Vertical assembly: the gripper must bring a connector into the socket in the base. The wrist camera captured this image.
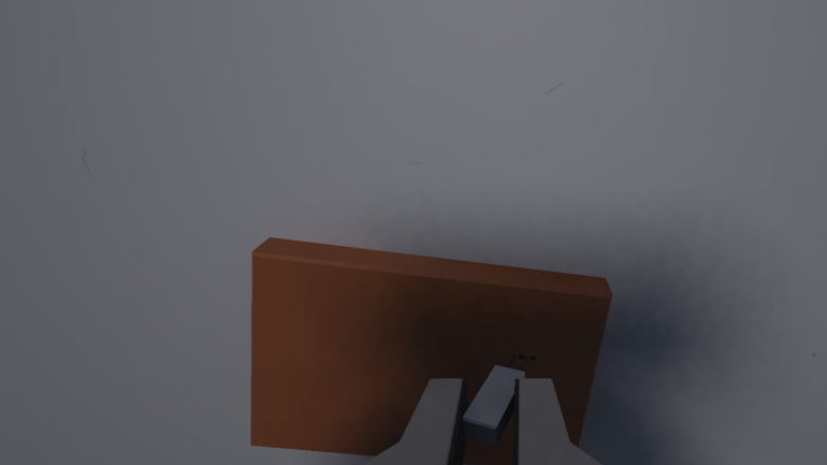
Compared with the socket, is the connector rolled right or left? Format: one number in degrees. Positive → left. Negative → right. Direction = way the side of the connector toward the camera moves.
+9
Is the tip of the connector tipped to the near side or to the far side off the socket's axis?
far side
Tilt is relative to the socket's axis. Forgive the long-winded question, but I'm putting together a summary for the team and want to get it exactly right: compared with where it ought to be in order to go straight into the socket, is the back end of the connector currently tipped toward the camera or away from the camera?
Toward
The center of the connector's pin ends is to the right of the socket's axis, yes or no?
no
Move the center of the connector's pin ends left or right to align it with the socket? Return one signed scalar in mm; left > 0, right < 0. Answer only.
-1
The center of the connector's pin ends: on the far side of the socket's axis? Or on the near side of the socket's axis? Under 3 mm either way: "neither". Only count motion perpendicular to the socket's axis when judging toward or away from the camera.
neither
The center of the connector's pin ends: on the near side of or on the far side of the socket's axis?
near side
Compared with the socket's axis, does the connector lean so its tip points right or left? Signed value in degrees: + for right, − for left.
+21
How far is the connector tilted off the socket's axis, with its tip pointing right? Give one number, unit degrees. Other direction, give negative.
+21
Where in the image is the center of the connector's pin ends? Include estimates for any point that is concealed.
[521, 356]
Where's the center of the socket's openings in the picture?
[527, 358]
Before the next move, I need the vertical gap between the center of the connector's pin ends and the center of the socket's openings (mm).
2
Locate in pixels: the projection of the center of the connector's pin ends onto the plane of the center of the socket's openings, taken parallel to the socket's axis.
[520, 349]
